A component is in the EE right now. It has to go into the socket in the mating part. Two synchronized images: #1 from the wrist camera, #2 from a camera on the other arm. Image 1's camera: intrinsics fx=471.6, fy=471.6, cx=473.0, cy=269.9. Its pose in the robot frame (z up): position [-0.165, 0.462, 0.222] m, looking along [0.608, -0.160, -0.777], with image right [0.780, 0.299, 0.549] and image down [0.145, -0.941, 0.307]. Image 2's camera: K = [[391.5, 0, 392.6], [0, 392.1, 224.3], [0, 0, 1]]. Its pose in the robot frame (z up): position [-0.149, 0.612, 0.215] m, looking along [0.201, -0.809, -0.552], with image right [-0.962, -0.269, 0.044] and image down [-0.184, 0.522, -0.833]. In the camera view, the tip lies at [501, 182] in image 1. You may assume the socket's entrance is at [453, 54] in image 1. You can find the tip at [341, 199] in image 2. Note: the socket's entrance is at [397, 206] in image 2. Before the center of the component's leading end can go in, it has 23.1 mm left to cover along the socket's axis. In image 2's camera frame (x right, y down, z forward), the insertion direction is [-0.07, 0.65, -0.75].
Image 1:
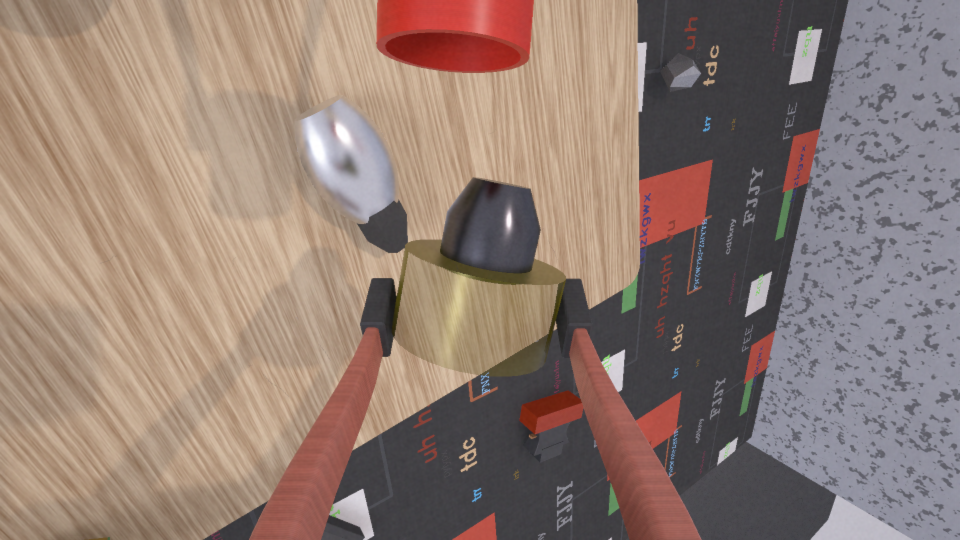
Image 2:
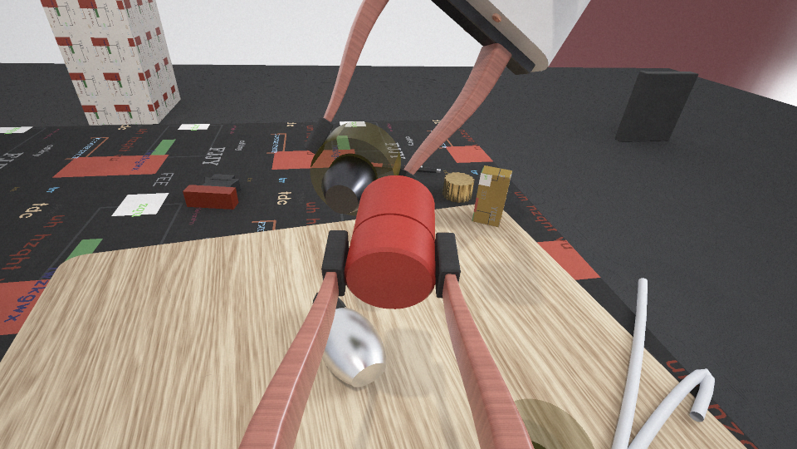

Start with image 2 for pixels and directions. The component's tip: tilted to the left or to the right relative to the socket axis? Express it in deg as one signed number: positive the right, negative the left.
-6

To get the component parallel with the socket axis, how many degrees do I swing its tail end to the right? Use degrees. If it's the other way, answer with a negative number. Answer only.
-6

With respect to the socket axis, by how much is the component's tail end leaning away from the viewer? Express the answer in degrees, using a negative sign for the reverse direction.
6

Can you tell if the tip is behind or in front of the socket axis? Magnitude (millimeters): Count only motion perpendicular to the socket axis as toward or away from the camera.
behind, 21 mm

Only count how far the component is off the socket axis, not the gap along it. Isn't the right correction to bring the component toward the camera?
Yes
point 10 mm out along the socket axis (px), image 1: [450, 109]
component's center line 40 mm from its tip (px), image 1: [472, 326]
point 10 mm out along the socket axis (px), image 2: [398, 191]
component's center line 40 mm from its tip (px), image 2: [360, 162]
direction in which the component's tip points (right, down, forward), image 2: [-0.15, 0.55, -0.82]
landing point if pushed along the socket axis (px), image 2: [331, 233]
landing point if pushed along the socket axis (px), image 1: [508, 89]
